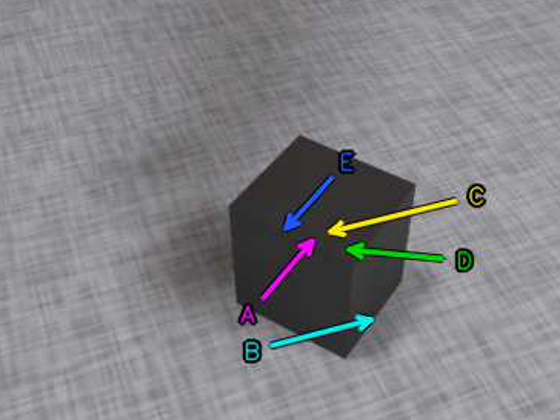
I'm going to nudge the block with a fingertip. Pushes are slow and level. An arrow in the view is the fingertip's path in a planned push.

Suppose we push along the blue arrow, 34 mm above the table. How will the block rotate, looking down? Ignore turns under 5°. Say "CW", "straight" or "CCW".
CCW
